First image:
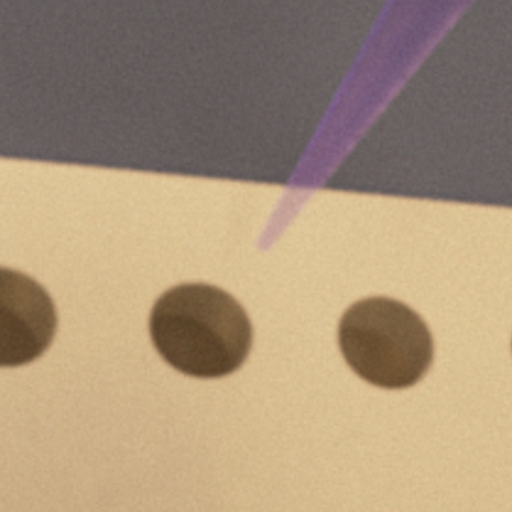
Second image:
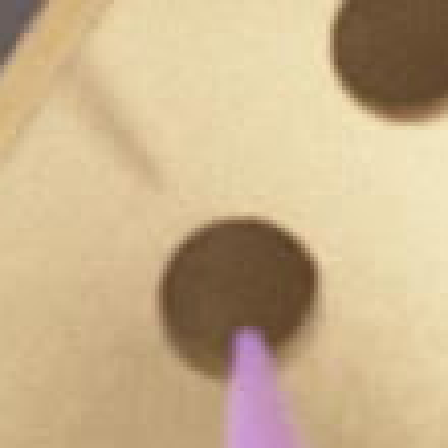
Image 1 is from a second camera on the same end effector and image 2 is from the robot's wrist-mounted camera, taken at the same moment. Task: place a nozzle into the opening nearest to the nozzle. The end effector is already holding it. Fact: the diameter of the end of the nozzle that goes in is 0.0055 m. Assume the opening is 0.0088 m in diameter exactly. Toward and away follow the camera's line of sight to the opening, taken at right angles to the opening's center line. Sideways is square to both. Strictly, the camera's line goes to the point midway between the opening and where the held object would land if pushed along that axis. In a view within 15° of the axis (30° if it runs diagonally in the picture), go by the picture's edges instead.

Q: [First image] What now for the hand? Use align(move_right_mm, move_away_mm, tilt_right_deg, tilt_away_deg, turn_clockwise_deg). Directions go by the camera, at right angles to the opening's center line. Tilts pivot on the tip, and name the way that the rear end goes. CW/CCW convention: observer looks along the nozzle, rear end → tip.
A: align(-0.3, -0.7, 0, 0, 0)
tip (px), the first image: [263, 245]
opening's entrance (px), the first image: [201, 329]
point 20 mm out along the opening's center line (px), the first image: [283, 206]
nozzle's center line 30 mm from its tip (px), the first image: [407, 30]
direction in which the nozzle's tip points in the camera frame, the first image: [-0.45, 0.54, 0.72]
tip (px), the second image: [249, 342]
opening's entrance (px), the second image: [240, 299]
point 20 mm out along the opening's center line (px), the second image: [253, 390]
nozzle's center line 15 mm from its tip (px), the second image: [260, 418]
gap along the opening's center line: 13.5 mm
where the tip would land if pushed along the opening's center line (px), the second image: [241, 284]
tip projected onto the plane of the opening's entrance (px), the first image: [209, 325]
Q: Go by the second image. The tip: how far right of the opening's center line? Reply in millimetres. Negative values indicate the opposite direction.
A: 0.0
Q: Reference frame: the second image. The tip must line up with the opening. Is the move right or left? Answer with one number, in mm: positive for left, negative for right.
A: 0.0
